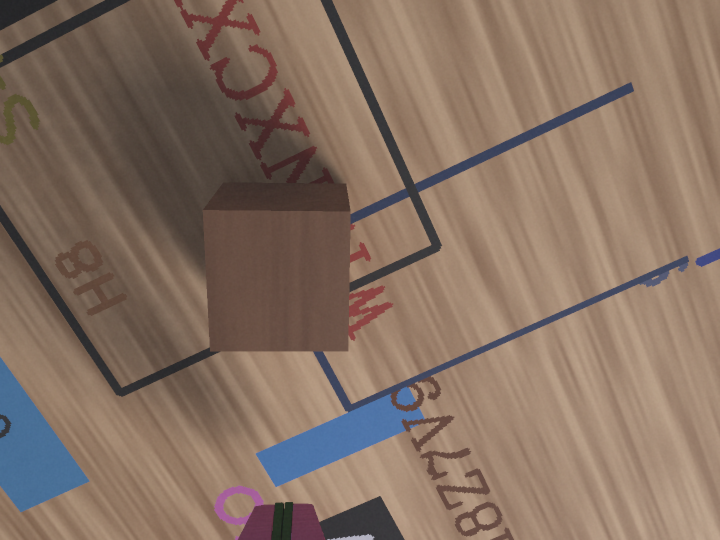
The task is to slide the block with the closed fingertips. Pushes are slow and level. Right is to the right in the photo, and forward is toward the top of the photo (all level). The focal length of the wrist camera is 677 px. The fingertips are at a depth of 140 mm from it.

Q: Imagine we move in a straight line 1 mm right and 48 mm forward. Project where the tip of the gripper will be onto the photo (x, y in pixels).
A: (282, 297)

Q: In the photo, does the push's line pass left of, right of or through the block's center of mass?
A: Through it

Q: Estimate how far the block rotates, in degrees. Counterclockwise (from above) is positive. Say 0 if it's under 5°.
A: 0
